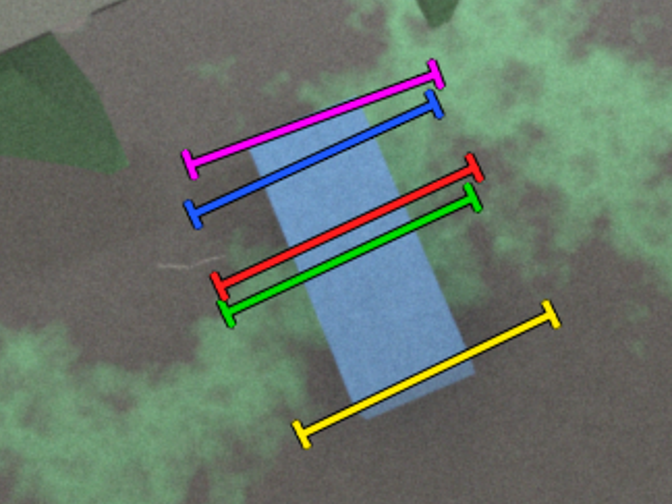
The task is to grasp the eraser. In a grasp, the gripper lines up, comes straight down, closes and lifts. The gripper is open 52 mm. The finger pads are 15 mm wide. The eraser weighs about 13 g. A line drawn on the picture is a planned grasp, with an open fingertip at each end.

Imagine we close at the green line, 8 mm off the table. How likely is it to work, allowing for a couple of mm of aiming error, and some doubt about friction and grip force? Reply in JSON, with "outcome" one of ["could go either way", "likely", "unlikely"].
{"outcome": "likely"}
